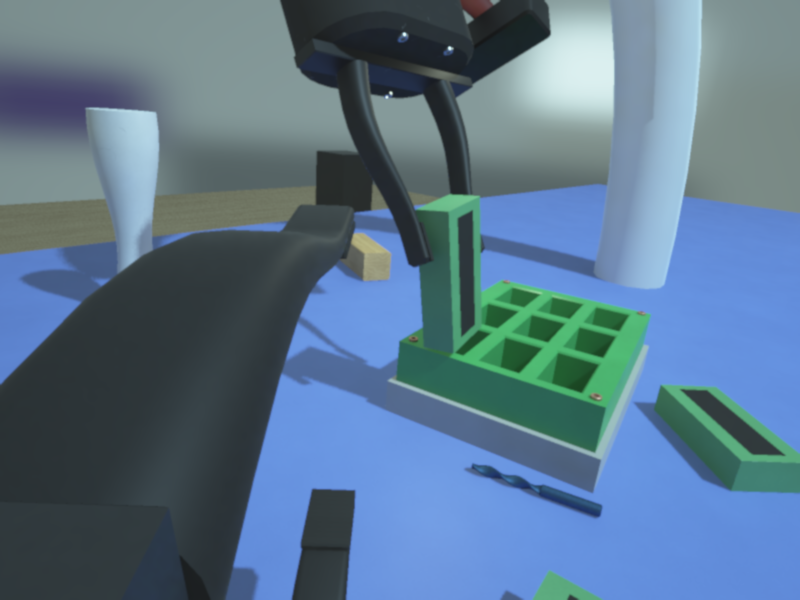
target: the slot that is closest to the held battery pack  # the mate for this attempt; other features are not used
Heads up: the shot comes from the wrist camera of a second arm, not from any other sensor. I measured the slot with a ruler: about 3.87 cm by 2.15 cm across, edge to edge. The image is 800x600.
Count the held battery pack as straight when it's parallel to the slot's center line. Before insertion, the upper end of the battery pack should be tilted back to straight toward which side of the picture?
Right
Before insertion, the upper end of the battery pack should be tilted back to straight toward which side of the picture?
Right
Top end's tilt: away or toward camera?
toward
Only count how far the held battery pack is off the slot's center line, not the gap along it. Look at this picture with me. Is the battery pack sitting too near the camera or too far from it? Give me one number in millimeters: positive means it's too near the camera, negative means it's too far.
+9 mm
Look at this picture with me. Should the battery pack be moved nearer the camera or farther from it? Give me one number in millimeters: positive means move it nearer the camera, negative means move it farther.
-9 mm
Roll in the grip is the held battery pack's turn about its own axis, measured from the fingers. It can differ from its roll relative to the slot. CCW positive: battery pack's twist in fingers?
+10.3°
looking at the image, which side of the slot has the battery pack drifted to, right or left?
left
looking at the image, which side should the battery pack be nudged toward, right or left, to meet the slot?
right
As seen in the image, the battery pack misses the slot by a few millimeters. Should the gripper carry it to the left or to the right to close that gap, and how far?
To the right, 3 mm
